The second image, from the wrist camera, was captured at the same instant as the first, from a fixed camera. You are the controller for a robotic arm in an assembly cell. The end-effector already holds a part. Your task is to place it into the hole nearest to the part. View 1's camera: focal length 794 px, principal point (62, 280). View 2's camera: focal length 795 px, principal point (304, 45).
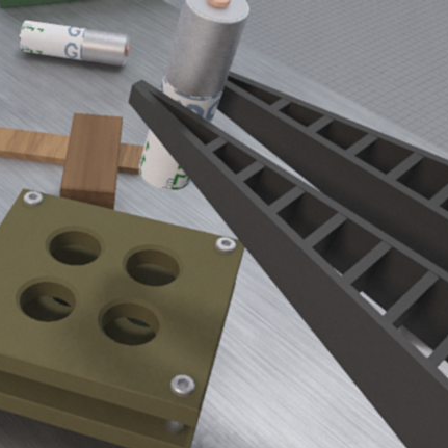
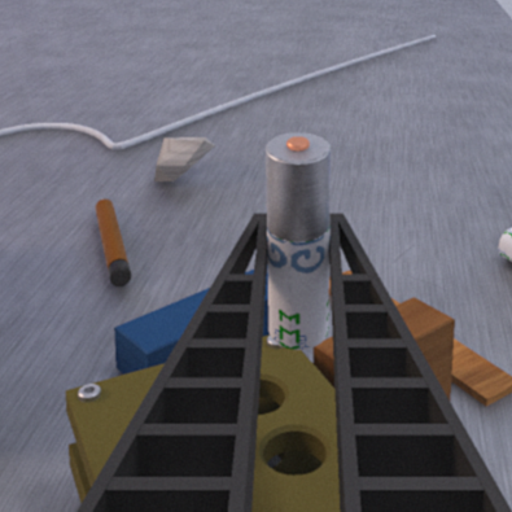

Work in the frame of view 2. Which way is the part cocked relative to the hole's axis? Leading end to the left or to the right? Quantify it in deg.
1 degree right
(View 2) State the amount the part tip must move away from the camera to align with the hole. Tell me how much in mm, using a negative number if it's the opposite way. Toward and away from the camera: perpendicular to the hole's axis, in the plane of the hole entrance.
-0.8
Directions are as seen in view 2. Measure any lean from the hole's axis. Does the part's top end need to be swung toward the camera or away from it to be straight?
The top end needs to be swung away from the camera.
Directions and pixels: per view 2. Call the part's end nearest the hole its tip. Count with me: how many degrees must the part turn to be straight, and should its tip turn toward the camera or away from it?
9 degrees, toward the camera.
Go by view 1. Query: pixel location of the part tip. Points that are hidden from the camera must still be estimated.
(165, 172)
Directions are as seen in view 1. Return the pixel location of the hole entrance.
(153, 264)
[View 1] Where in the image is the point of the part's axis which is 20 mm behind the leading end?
(184, 112)
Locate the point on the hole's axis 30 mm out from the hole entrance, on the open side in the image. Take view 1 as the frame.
(165, 181)
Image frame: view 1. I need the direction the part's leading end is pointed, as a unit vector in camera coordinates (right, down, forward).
[-0.13, 0.63, 0.77]
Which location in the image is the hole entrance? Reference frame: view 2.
(294, 448)
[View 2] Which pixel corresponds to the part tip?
(298, 330)
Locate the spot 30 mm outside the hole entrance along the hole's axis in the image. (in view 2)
(296, 340)
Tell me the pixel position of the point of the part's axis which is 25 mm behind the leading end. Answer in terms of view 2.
(298, 242)
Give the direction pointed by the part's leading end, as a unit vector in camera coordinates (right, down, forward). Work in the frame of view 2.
[0.00, 0.93, 0.36]
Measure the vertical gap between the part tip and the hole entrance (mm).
32.4
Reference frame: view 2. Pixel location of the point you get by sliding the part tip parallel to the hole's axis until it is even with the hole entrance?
(297, 446)
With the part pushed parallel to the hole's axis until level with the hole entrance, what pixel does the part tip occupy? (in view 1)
(152, 262)
